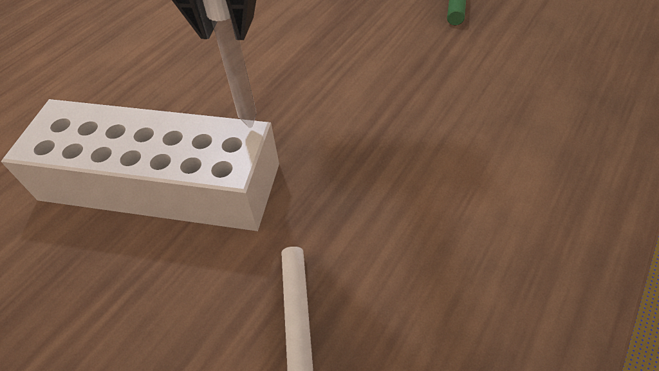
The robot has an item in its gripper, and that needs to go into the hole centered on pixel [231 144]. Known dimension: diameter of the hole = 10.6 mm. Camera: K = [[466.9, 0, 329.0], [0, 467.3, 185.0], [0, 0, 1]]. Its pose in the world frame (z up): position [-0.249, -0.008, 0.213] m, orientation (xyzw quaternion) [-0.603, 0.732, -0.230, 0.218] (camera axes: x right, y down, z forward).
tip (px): (250, 126)
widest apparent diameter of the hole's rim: 21 px
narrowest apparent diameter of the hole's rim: 15 px
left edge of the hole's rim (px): (221, 147)
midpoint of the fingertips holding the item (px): (227, 28)
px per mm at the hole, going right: 2.0
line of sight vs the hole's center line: 44°
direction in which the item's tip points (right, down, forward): [0.05, 0.63, 0.78]
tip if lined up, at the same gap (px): (230, 141)
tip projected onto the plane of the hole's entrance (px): (251, 129)
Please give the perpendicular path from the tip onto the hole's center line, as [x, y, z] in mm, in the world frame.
[-8.5, 10.6, 0.0]
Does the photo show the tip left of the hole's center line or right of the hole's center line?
right
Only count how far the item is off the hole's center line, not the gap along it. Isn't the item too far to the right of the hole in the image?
Yes
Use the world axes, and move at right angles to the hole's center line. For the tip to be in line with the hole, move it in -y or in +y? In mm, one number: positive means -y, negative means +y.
-10.6
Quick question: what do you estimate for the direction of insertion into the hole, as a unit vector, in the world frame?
[0.00, 0.00, -1.00]
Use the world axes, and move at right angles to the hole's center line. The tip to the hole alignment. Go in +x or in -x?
-x
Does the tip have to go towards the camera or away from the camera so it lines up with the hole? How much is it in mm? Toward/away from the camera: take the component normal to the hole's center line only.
towards, 7.1 mm
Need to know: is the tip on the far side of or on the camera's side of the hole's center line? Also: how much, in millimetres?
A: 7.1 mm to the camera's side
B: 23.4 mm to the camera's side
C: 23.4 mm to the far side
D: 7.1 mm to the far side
D
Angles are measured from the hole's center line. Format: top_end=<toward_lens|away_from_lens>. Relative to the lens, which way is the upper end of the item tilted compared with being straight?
top_end=away_from_lens
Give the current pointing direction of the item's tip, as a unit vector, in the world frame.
[-0.04, -0.01, -1.00]
